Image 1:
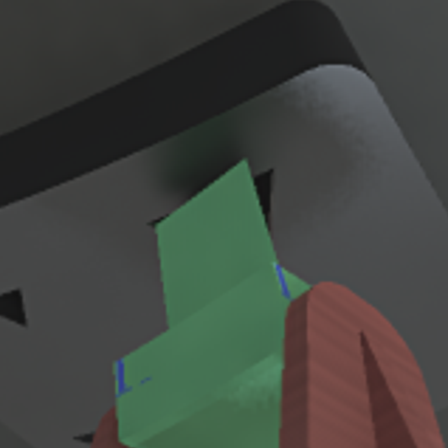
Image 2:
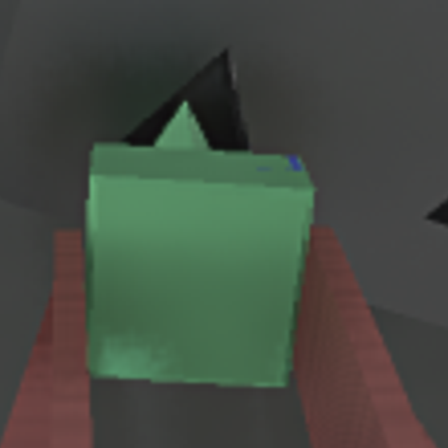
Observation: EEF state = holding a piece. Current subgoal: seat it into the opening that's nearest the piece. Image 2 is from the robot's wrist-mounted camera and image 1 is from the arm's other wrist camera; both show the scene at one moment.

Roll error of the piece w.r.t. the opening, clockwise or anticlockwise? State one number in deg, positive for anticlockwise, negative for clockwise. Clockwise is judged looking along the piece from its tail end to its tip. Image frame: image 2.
14

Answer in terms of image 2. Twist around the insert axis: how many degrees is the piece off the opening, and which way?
14°, counterclockwise

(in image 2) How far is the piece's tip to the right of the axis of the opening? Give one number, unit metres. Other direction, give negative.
-0.0051

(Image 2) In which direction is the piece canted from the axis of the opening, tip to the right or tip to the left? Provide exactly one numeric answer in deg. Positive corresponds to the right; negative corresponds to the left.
1

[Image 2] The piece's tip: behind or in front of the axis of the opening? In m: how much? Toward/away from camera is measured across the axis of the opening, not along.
Behind, 0.0051 m

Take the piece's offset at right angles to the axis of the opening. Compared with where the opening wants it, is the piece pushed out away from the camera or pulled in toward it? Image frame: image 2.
Pushed out

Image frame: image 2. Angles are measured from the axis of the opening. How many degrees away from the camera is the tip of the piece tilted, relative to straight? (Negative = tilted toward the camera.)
3°

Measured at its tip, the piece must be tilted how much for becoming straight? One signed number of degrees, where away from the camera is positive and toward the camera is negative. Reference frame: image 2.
-3°
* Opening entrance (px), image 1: [230, 223]
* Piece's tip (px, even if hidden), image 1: [223, 207]
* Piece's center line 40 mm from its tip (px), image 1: [265, 375]
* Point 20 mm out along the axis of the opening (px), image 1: [242, 295]
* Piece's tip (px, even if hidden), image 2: [180, 168]
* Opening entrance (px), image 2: [200, 128]
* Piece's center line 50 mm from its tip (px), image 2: [193, 284]
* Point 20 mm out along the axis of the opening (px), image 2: [211, 167]
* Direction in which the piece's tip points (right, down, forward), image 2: [0.08, -0.44, 0.90]
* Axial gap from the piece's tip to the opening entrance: 0.0036 m
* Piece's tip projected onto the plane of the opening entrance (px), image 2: [178, 161]
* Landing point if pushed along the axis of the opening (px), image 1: [221, 195]

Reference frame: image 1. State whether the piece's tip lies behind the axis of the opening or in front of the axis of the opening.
In front
